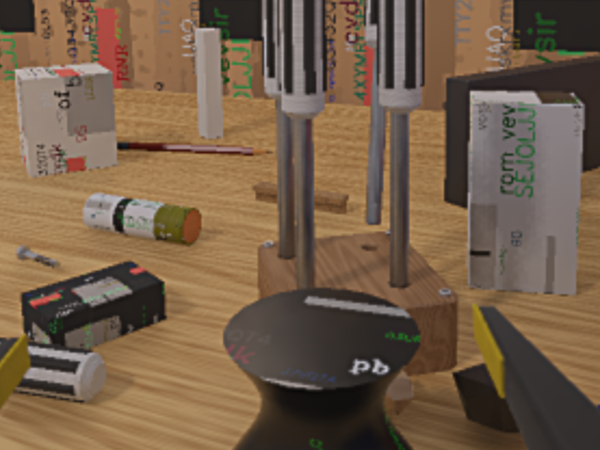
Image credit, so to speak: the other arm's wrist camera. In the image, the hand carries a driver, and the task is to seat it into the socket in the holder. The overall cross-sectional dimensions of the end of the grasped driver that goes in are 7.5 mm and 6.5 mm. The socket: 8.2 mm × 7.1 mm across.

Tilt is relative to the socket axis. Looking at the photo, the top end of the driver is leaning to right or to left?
right
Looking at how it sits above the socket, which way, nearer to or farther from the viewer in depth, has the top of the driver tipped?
Away from the viewer
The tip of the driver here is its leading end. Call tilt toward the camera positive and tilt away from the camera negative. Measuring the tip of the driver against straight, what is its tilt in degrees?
+12.5°
